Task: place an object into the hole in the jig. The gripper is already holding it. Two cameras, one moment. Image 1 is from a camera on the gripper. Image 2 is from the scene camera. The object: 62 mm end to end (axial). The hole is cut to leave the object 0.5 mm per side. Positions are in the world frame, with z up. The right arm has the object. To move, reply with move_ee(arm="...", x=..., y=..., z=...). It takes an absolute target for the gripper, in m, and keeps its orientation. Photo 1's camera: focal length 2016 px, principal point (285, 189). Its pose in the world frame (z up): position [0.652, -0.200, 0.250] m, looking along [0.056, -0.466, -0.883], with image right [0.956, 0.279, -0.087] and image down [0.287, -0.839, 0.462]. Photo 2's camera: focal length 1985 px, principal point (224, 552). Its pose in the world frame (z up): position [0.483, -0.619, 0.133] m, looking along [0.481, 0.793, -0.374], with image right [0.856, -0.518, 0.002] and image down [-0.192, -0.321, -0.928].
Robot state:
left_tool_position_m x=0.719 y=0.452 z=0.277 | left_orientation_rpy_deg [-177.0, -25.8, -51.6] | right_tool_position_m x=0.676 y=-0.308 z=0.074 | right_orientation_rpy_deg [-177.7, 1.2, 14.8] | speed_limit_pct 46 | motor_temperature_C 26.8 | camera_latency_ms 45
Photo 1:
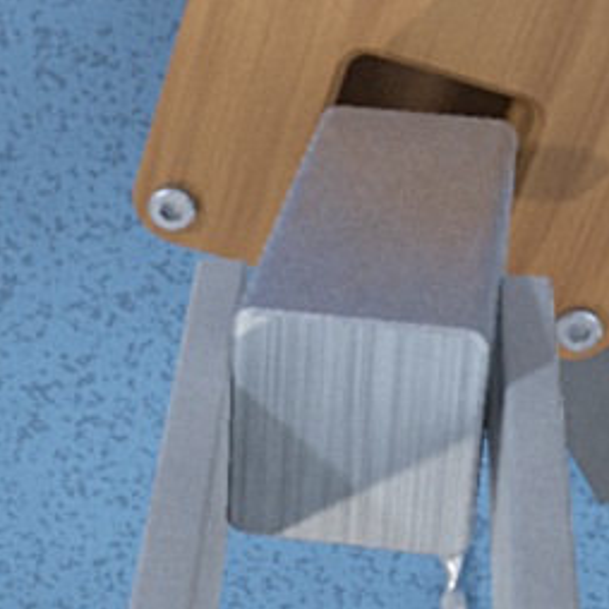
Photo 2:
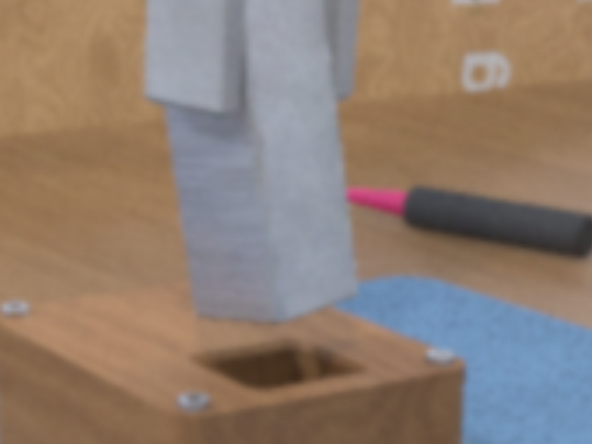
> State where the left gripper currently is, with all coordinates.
x=0.719 y=0.452 z=0.277
